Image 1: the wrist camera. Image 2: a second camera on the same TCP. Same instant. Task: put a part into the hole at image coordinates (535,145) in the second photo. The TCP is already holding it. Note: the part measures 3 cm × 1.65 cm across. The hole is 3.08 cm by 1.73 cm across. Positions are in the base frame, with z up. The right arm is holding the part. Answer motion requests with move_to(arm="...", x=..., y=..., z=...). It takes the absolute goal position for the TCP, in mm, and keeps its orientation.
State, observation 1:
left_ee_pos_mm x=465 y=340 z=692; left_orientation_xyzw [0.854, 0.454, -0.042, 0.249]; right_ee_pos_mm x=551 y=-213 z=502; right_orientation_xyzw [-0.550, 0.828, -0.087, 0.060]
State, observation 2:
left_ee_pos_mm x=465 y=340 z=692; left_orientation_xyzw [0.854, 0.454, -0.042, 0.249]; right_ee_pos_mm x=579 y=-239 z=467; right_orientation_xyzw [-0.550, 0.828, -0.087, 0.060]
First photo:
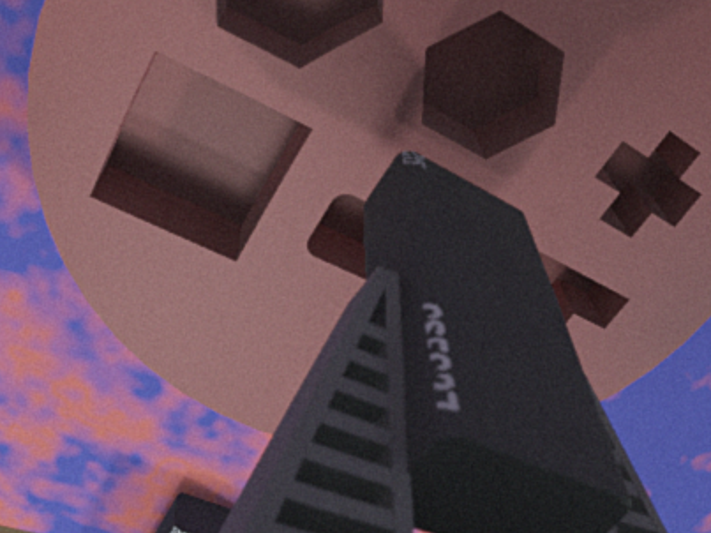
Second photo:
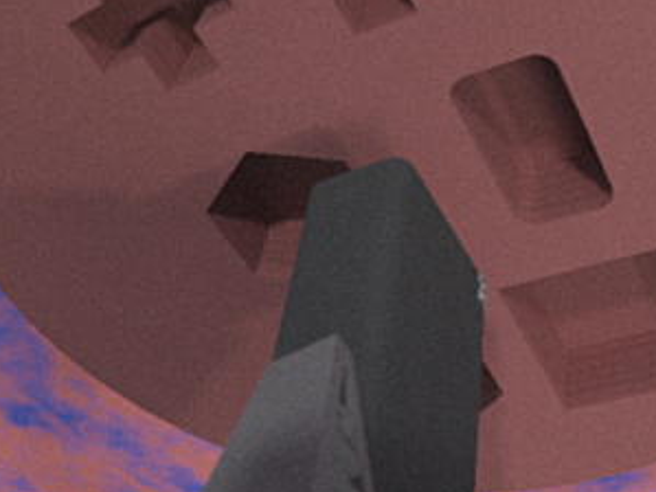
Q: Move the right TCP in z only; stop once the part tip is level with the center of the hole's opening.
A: move_to(arm="right", x=579, y=-239, z=451)
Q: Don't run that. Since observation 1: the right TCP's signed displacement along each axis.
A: x=28 y=-26 z=-35
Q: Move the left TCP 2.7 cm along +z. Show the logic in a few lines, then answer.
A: Now at x=465 y=340 z=692
Move by x=0 y=0 z=27
x: 465 + 0 = 465
y: 340 + 0 = 340
z: 692 + 27 = 719
Answer: move_to(arm="left", x=465, y=340, z=719)
